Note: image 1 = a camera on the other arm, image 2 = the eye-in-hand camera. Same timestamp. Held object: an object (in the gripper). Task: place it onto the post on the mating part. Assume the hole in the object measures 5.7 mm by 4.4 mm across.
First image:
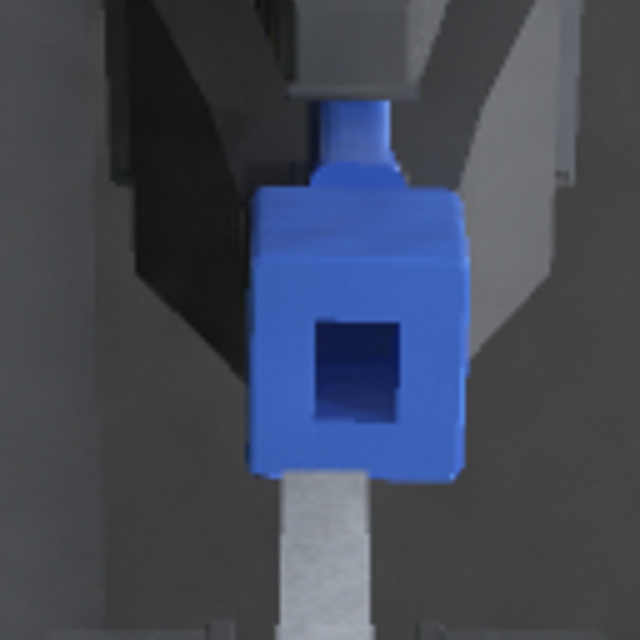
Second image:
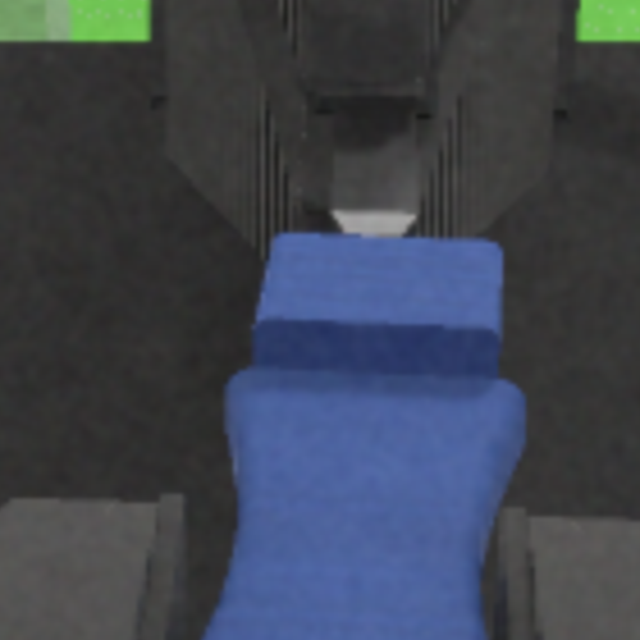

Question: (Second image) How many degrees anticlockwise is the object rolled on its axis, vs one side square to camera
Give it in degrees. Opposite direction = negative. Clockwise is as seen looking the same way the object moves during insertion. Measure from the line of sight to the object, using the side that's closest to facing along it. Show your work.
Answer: Across its leading end, its midline runs from (273, 319) to (500, 329)
Square to the camera, that would run from (273, 310) to (499, 338)
So it's rolled about 5° anticlockwise
=> 5
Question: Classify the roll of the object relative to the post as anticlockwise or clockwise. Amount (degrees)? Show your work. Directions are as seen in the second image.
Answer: Across its leading end, its midline runs from (273, 319) to (500, 329)
Matched to the post, that would run from (273, 316) to (499, 331)
So it's rolled about 1° anticlockwise
=> 1 deg anticlockwise
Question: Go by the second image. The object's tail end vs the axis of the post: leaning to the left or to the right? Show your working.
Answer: Leading end at (386, 324)
20 mm back along its center line: (361, 536)
If it were straight, that would be at (384, 537)
The difference has a component of 23.3 px to the left
At about 20.81 px/mm, that's 23.3 / 20.81 = 1.1 mm
Its tail end leans asin(1.1 / 20) = 3° that way, so its leading end points to the right
=> left
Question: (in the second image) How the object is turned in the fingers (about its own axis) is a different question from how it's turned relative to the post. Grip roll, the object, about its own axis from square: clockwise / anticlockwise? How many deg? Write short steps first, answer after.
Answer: Across its leading end, its midline runs from (273, 319) to (500, 329)
Square in the fingers, that would run from (273, 316) to (499, 331)
So it's rolled about 1° anticlockwise
=> 1 deg anticlockwise
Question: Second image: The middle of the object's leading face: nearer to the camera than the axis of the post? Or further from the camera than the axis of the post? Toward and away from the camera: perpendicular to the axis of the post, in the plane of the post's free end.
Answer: nearer
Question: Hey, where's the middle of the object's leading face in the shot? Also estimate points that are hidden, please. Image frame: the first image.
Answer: (357, 372)
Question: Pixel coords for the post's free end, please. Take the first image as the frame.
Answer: (324, 507)
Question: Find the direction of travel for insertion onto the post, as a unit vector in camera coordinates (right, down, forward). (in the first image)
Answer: [0.00, 0.40, -0.91]
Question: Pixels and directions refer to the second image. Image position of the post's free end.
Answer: (373, 249)
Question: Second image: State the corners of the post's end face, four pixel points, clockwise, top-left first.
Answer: (346, 233), (401, 235), (399, 264), (345, 262)
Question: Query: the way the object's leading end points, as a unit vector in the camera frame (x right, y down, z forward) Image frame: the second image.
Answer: [0.07, -0.39, 0.92]
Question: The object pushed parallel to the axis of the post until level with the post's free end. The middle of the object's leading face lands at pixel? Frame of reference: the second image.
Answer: (387, 225)
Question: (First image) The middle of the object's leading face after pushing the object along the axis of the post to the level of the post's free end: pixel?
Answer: (359, 493)
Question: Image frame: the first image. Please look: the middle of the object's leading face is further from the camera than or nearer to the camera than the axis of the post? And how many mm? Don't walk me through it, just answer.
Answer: 0.8 mm nearer
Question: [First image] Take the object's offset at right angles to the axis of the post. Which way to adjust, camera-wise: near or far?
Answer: Far.
